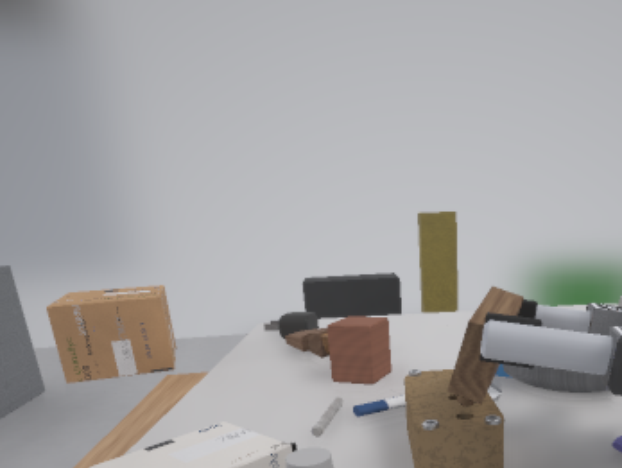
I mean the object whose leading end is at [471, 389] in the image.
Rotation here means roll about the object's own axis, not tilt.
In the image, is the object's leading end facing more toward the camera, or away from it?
Away

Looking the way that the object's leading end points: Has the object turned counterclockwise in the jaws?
No
